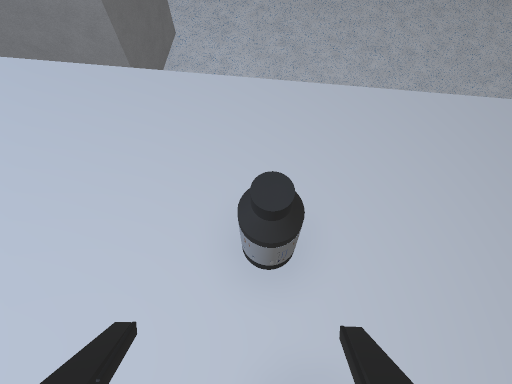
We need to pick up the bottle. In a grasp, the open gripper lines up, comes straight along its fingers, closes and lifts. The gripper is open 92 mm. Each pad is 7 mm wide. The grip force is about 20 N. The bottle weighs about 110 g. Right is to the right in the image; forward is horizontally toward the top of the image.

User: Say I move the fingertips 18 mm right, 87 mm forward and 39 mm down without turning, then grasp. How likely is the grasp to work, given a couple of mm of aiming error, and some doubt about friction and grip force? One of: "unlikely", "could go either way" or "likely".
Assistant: likely

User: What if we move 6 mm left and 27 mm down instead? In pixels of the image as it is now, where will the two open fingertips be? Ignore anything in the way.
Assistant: (142, 332) and (316, 335)

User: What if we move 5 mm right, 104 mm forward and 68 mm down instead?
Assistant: (194, 192) and (312, 194)
